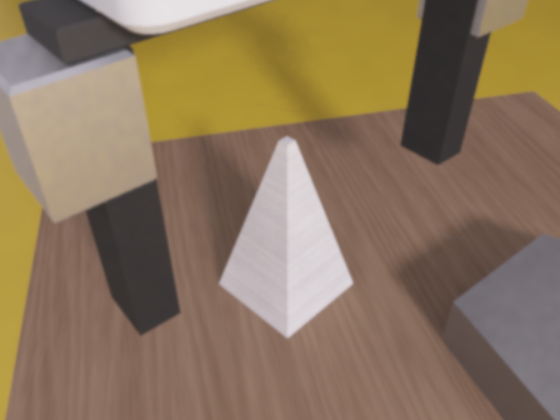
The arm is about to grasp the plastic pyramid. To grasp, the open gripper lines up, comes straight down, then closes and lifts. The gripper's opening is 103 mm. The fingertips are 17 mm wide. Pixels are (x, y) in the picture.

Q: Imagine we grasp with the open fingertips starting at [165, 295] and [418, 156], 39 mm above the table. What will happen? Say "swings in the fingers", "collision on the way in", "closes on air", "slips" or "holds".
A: holds
